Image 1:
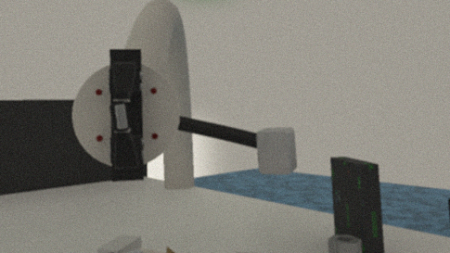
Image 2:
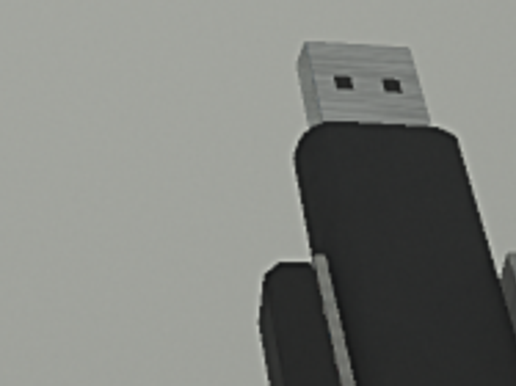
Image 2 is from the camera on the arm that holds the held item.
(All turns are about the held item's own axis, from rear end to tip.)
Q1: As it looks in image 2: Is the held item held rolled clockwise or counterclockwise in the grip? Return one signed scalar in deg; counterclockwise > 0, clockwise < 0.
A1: -7

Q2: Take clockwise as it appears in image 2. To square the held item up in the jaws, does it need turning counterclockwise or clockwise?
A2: Counterclockwise

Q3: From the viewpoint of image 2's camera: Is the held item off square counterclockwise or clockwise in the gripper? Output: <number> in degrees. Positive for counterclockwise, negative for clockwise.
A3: -7

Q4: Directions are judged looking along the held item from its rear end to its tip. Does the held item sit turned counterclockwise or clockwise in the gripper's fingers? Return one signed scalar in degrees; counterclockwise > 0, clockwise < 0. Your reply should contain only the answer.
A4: -7
